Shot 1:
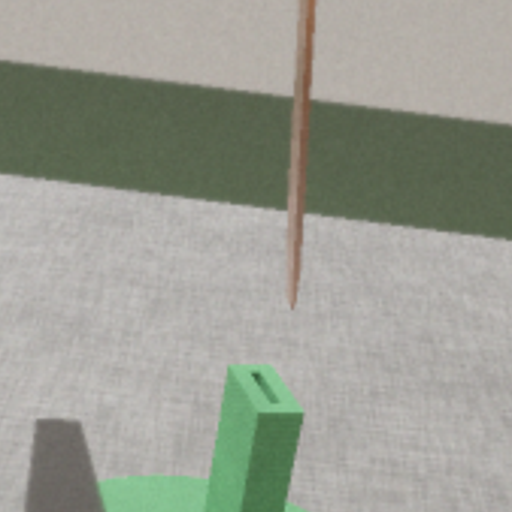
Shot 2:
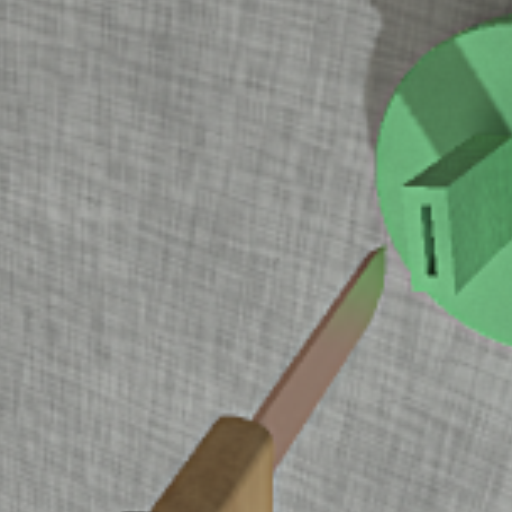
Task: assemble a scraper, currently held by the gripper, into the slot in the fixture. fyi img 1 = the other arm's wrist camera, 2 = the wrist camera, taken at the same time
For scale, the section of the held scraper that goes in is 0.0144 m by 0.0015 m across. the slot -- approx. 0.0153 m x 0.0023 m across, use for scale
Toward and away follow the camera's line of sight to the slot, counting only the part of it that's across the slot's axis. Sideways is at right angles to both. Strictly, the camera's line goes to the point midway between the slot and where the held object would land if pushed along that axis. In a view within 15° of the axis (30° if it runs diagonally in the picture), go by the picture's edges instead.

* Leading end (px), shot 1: (290, 303)
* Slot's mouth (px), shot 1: (265, 387)
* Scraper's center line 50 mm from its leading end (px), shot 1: (305, 25)
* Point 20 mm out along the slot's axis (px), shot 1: (282, 293)
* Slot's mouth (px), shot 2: (428, 240)
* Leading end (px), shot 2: (383, 267)
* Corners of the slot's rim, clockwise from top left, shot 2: (420, 204), (430, 205), (437, 276), (427, 275)
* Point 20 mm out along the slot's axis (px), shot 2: (388, 274)
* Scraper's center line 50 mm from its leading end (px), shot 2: (286, 410)
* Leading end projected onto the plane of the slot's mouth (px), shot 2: (420, 236)
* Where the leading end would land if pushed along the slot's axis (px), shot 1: (274, 389)

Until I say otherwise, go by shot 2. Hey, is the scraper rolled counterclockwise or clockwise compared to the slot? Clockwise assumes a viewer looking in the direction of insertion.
Clockwise

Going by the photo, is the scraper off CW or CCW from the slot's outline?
It's off 12.5° CW.

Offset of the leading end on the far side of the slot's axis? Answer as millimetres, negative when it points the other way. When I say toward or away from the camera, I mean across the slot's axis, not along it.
+0.9

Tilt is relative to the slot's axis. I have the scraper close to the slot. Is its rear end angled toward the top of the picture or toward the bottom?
Bottom

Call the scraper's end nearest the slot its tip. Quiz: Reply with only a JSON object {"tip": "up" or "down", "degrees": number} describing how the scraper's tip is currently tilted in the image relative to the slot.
{"tip": "up", "degrees": 9.0}
